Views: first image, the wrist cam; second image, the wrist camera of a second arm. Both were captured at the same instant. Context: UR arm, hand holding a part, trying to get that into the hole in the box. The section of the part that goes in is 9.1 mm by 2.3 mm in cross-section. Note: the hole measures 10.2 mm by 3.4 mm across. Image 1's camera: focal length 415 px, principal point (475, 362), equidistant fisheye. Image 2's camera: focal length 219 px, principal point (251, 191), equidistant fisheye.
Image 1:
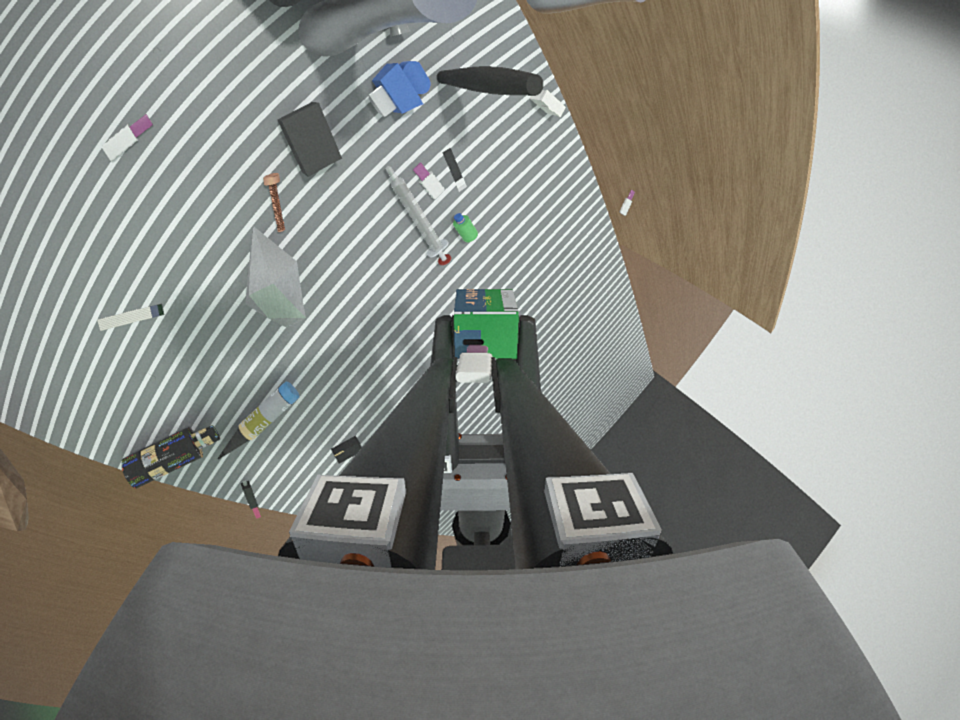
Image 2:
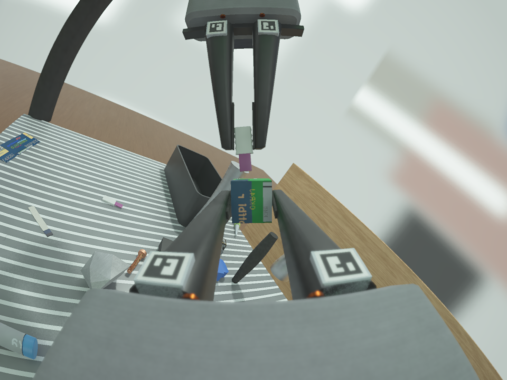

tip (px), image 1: (477, 347)
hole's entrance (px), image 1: (473, 342)
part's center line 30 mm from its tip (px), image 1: (473, 373)
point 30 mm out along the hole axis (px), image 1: (473, 376)
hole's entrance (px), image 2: (243, 179)
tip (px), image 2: (245, 171)
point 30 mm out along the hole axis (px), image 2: (242, 139)
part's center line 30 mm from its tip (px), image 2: (242, 132)
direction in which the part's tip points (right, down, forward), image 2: [0.08, 1.00, -0.04]
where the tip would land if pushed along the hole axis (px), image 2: (246, 179)
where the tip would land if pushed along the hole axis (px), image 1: (477, 341)
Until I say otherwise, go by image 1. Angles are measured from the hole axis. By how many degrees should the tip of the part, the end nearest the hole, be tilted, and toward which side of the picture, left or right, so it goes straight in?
3° to the left
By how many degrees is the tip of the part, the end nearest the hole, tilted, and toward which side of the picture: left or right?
3° to the right
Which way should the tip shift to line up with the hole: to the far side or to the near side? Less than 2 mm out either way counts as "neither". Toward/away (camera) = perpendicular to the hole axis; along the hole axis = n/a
neither
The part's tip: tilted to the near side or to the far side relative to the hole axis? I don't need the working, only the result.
far side
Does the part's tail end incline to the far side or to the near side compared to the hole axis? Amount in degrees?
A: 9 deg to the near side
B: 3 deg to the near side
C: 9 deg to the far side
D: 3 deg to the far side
A
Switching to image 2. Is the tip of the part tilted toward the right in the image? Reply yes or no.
yes
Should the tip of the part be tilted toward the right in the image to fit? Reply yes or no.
no
